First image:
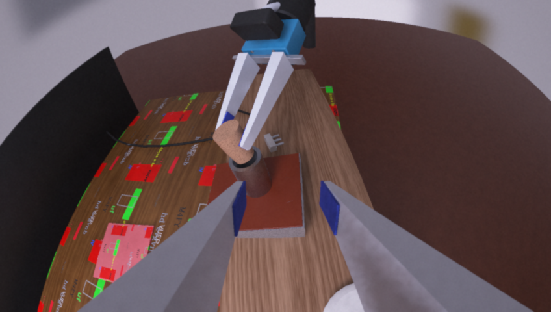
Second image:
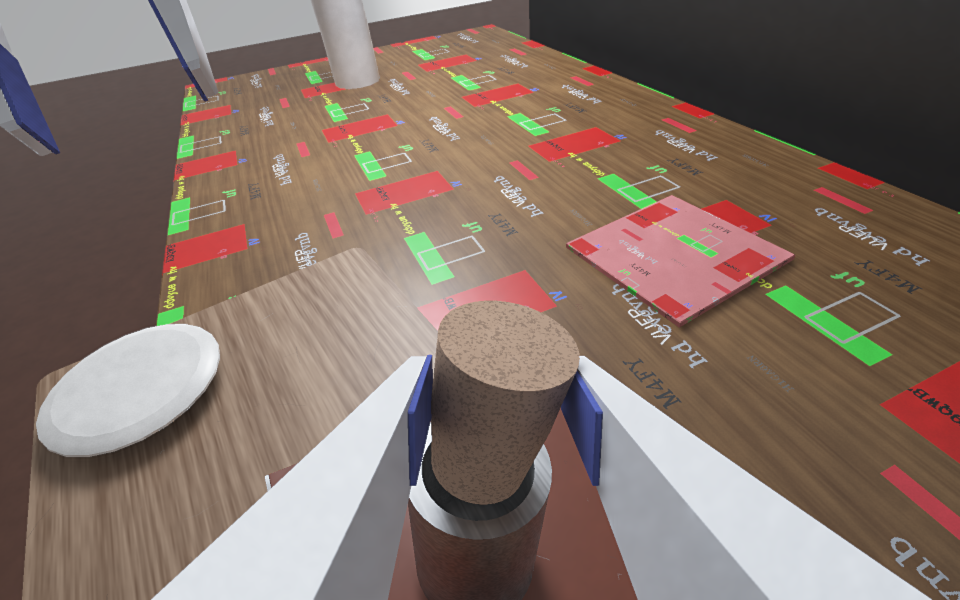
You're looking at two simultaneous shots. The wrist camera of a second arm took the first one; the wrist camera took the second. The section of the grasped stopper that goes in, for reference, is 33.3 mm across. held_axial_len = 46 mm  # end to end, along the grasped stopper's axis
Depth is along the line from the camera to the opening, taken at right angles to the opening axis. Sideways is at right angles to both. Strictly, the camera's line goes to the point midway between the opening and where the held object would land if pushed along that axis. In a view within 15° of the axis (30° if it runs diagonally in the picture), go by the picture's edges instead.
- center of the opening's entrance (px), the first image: (244, 158)
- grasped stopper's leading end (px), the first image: (244, 155)
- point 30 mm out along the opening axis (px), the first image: (236, 141)
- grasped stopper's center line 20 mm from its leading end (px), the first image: (236, 145)
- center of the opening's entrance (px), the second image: (478, 465)
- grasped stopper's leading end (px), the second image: (478, 462)
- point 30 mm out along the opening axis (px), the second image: (480, 400)
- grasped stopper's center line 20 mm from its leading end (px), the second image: (490, 414)
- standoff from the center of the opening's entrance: 0.37 cm
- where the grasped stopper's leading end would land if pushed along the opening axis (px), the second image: (477, 469)
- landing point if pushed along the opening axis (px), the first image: (245, 157)
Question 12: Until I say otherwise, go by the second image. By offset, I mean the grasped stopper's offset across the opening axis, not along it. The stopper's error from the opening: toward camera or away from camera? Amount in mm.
Toward camera, 1.3 mm.
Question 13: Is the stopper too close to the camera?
Yes.
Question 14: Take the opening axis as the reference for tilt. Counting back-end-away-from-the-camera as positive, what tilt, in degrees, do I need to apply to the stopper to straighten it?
-6 degrees
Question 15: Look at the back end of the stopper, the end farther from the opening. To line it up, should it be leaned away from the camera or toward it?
Toward it
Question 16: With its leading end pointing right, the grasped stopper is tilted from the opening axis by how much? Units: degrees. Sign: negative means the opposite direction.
-8
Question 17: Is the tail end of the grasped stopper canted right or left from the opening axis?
right
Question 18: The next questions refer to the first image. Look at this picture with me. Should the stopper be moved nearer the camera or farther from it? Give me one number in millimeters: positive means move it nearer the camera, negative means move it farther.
+0.7 mm
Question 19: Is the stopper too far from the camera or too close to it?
Too far from the camera, by 0.7 mm.
